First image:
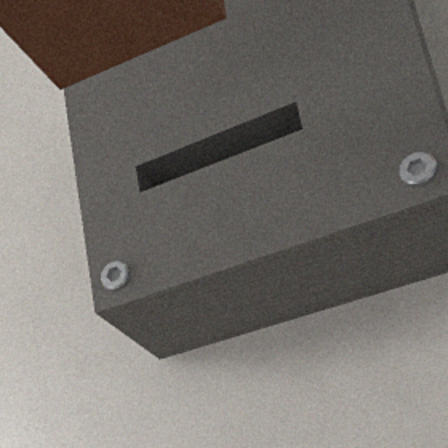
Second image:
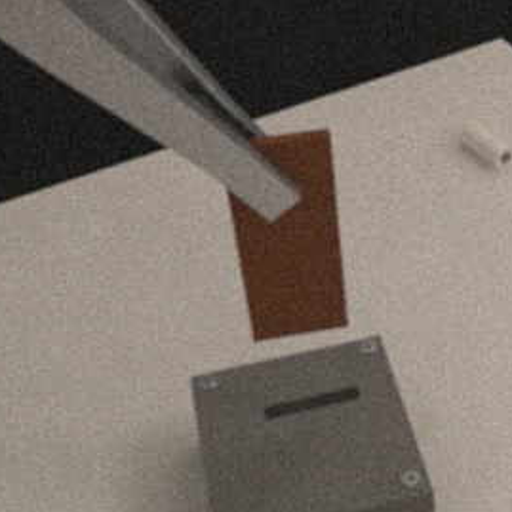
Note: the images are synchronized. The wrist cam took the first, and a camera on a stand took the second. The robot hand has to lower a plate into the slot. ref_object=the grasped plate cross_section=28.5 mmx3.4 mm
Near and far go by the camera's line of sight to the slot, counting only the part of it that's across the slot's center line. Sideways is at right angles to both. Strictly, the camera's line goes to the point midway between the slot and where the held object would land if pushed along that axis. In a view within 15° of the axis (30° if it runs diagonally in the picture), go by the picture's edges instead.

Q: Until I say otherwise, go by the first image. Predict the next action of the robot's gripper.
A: Tilt the plate's top 3° toward the viewer, pivoting on its leading end. Twist it 3° anticlockwise, as seen from its top. Move the plate 1.1 mm toward the viewer. Then guide it straight in.
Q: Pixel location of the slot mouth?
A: (215, 148)
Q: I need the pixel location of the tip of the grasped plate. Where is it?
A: (139, 47)
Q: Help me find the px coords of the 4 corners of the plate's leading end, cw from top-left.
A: (59, 73), (224, 0), (227, 19), (60, 90)
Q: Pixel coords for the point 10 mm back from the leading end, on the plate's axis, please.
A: (109, 10)
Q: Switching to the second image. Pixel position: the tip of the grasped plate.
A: (300, 331)
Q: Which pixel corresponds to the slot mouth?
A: (312, 402)
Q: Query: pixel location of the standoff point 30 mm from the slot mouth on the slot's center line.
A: (301, 335)
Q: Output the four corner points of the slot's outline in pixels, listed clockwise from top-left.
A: (263, 407), (357, 385), (361, 398), (266, 420)
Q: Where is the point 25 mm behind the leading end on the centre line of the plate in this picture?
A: (292, 270)
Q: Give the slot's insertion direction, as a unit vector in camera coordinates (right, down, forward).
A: [0.02, 0.76, 0.65]
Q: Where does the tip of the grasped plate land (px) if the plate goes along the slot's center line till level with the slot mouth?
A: (313, 405)
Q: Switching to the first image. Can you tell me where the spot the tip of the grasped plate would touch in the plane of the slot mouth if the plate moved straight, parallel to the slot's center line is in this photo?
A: (214, 143)
